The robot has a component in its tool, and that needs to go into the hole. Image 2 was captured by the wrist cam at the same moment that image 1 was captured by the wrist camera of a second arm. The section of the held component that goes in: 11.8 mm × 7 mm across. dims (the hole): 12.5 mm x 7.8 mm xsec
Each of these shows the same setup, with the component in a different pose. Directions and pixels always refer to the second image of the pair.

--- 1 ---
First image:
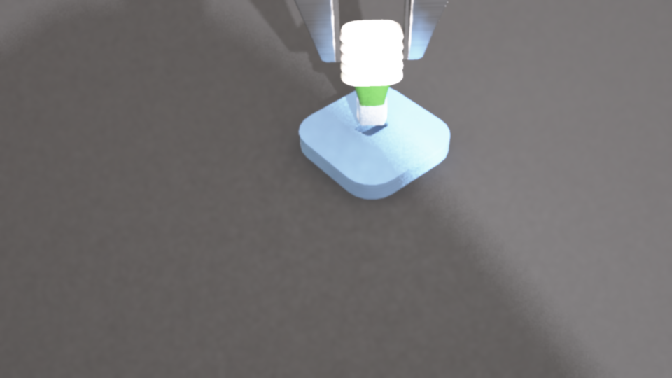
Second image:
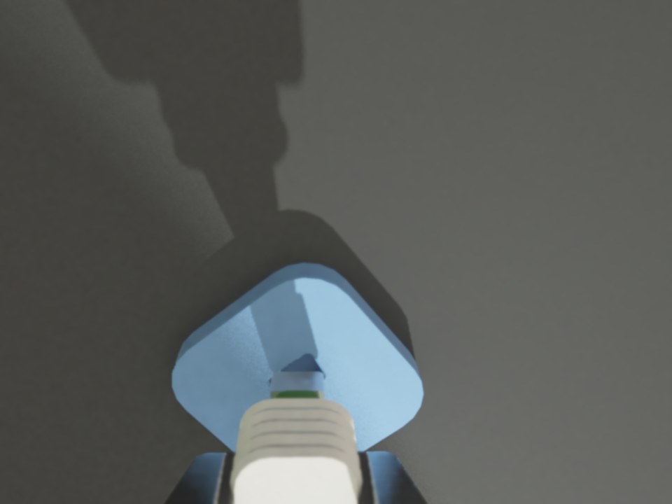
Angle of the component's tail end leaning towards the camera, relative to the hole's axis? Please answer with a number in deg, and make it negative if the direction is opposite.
8

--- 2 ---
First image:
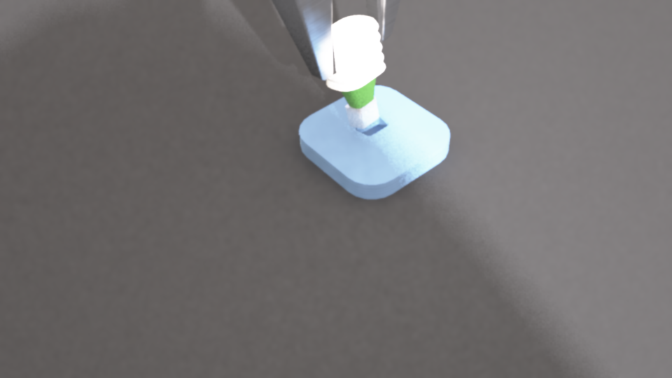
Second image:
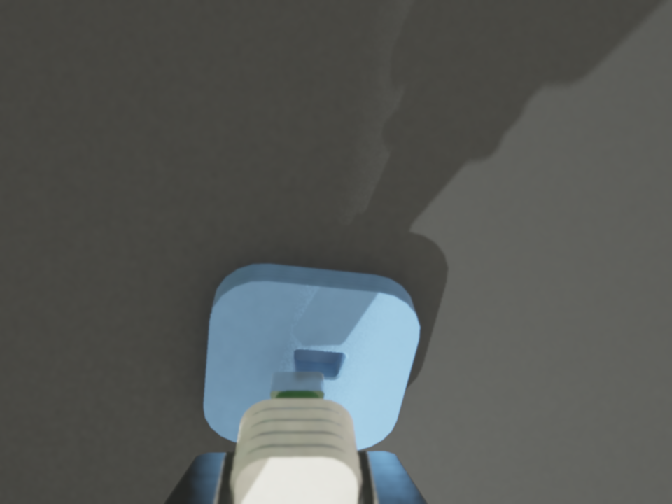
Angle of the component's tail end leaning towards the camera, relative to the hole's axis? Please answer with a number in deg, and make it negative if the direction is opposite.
12
